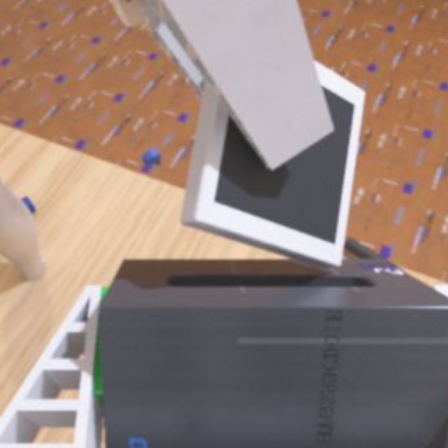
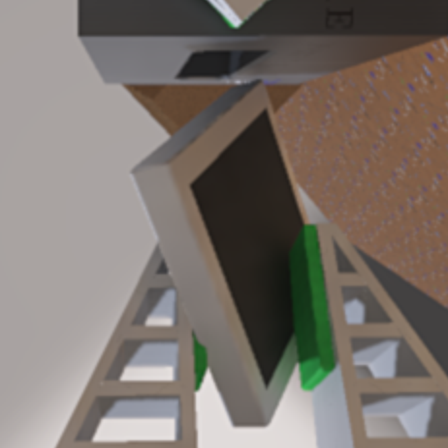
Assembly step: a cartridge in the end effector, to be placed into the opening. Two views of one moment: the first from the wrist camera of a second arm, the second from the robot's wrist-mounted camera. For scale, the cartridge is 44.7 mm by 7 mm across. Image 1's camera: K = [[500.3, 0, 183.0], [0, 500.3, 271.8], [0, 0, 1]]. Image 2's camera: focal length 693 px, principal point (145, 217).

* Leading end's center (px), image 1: (265, 247)
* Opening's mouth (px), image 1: (269, 280)
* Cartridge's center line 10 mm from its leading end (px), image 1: (272, 205)
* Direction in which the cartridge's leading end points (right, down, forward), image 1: [-0.17, 0.98, -0.12]
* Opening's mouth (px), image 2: (216, 68)
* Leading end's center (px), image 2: (204, 118)
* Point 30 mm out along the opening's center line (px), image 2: (215, 243)
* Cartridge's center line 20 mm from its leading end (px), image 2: (242, 223)
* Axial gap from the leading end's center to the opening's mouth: 8.4 mm
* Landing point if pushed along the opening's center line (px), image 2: (204, 67)
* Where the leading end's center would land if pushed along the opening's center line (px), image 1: (264, 282)
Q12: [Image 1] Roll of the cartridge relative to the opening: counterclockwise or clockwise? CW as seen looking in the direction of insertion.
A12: Counterclockwise
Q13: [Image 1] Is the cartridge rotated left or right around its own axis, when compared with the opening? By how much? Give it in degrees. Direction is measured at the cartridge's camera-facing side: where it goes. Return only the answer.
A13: 31° right
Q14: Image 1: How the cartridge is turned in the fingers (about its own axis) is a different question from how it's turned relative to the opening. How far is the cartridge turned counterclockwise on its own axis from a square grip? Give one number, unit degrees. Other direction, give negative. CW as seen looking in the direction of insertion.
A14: 29
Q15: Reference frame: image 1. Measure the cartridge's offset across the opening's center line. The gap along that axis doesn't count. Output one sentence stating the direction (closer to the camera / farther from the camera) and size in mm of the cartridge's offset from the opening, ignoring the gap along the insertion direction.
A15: The cartridge is 2.4 mm closer to the camera.
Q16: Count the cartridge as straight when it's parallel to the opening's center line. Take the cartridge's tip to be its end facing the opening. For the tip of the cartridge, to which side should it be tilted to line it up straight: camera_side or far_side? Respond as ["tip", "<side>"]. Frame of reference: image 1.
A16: ["tip", "far_side"]
